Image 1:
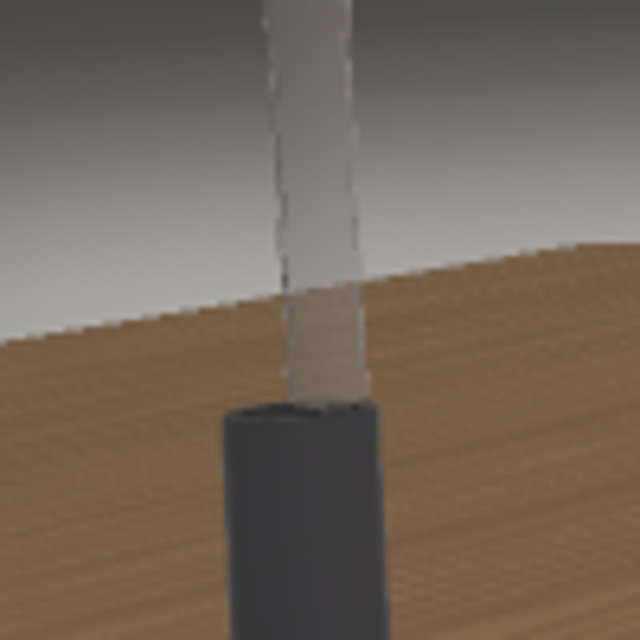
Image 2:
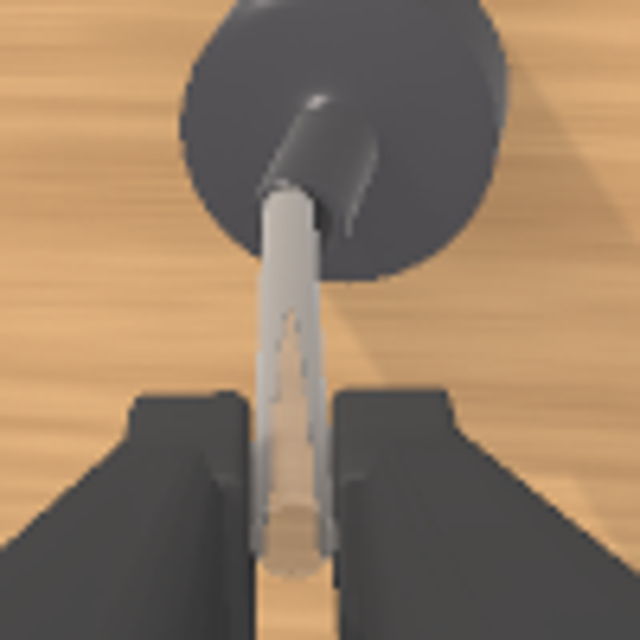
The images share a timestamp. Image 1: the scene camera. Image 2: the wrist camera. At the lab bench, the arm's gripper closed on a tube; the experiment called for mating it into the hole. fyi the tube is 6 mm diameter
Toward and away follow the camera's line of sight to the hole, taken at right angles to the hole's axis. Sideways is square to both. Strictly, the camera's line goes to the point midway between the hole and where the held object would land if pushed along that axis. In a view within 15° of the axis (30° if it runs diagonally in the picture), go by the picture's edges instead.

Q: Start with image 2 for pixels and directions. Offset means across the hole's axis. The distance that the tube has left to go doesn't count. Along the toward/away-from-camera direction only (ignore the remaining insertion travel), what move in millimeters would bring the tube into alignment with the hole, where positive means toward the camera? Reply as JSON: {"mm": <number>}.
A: {"mm": -2}
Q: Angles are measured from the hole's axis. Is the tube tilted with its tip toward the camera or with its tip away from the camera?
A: It's tilted 11° with its tip away from the camera.
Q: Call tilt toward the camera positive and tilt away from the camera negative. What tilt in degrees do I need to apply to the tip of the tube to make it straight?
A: +11°
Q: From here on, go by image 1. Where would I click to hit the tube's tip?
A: [327, 395]
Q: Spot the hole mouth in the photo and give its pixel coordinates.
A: [299, 408]
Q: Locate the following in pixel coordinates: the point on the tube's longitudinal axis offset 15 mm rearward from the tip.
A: [317, 202]
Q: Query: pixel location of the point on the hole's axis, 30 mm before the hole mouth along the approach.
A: [280, 11]
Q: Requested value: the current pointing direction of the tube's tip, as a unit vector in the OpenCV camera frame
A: [0.03, 0.99, 0.15]
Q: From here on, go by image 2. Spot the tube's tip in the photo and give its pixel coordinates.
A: [288, 212]
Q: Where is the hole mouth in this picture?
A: [296, 227]
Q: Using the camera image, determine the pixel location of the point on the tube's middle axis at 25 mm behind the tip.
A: [289, 261]
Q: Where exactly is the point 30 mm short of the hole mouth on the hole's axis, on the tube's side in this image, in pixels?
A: [253, 324]
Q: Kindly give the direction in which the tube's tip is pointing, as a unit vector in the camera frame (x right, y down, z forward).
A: [-0.14, -0.39, 0.91]
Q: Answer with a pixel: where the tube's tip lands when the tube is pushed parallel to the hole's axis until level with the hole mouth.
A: [289, 209]
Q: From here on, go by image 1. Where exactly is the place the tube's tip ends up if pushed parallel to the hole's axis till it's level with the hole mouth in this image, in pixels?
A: [328, 408]
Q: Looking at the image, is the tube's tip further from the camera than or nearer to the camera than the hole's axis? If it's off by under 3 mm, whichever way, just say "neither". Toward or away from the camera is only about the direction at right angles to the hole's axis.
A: neither
